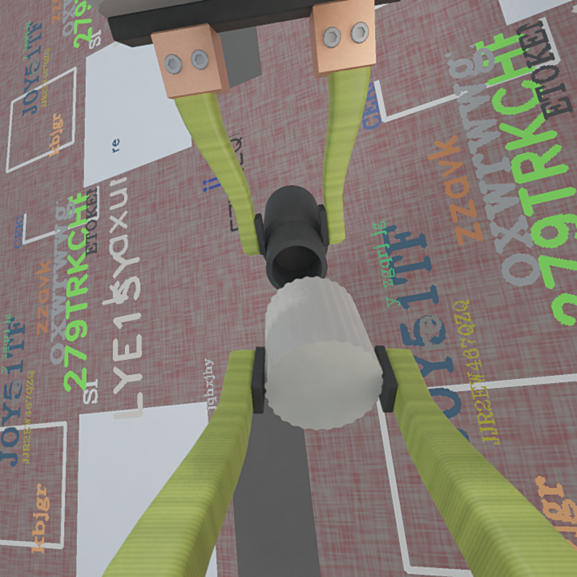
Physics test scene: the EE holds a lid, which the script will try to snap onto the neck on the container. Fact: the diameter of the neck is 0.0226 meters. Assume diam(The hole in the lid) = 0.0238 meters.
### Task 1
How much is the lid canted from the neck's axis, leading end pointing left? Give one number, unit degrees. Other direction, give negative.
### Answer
+2
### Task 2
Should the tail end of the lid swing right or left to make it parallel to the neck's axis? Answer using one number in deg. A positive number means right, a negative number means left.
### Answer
-2
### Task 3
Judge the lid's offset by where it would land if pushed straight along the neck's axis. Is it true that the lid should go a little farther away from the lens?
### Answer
No
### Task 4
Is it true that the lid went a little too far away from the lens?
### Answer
Yes
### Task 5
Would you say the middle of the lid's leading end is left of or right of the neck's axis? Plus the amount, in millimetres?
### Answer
3 mm right
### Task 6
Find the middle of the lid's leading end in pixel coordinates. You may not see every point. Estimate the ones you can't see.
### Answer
(310, 316)
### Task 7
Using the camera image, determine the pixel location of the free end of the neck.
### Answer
(296, 269)
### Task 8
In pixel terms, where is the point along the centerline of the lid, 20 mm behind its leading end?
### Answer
(318, 358)
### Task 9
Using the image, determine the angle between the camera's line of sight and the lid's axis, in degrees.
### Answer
33
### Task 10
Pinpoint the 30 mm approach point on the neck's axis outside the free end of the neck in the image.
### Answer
(300, 314)
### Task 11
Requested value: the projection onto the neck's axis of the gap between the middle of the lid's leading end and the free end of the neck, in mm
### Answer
25
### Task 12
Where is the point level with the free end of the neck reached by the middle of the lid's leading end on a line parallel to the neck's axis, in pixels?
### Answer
(305, 279)
